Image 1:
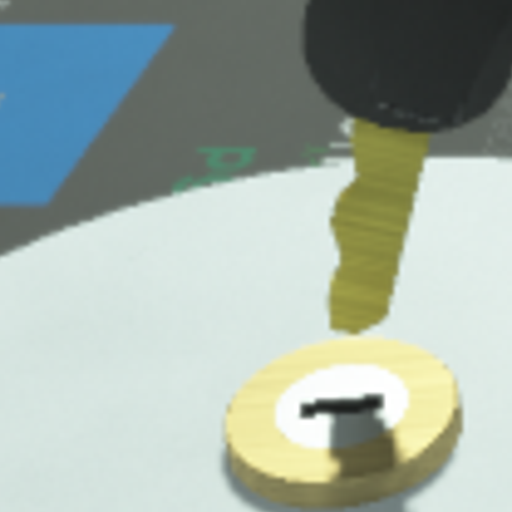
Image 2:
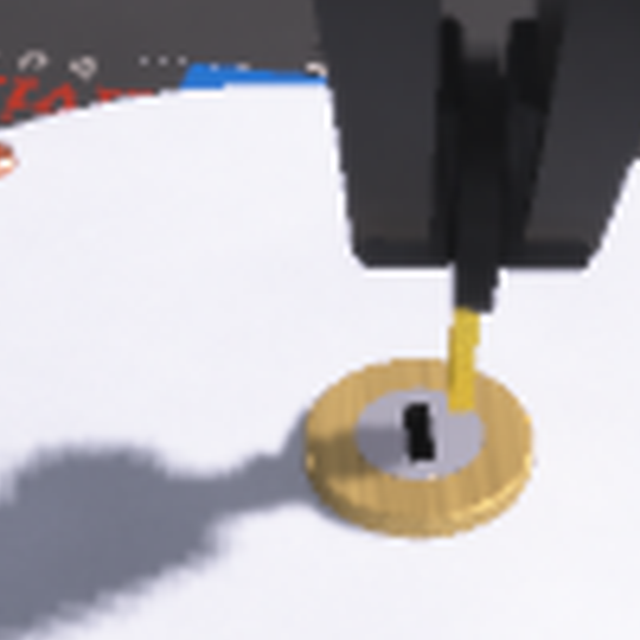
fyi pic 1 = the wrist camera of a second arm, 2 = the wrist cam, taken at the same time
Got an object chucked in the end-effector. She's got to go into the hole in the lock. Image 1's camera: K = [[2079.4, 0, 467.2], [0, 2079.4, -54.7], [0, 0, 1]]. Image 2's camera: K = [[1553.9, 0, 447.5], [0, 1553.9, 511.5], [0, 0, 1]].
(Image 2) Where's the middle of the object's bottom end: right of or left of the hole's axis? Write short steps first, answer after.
Lower end at (458, 389), hole at (419, 433)
Gap along the axis ≈ 7.8 mm
Pushed straight in, it lands at (455, 438)
Its miss has a component of 37.0 px right
Scale that way ≈ 8.71 px/mm
Offset = 37.0 / 8.71 = 4.2 mm
So: right
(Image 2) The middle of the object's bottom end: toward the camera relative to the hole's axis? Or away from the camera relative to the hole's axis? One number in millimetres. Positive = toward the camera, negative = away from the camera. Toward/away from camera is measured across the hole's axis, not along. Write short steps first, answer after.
Image 2: lower end at (458, 389), hole at (419, 433)
Image 1: lower end at (344, 326), hole at (341, 406)
Let g be the gap along the axis, d the offset away from image 2's camera, and s the offset to the right in image 2
s ≈ 4.2 mm
In image 2 it looks 5.0 mm out along the axis: 0.71 g + 0.7 d - 0.01 s = 5.0
In image 1 it looks 1.8 mm across the axis (right is positive): -0.97 d + 0.26 s = 1.8
Solving: g = 7.8 mm, d = -0.7 mm
So: 0.7
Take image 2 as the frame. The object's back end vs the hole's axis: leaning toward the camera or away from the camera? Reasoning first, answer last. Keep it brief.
Lower end at (458, 389)
30 mm back along its center line: (470, 234)
If it were straight, that would be at (469, 161)
The difference has a component of 60.0 px toward the camera
At about 6.3 px/mm, that's 60.0 / 6.3 = 9.5 mm
Its back end leans asin(9.5 / 30) = 18° that way, so its lower end points away from the camera
So: toward
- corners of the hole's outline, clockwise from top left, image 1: (300, 401), (383, 393), (382, 410), (298, 419)
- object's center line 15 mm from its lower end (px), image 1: (369, 216)
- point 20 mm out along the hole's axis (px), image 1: (316, 256)
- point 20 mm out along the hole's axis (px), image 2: (422, 297)
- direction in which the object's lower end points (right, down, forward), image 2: [-0.03, 0.41, 0.91]
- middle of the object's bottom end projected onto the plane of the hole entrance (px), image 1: (353, 382)
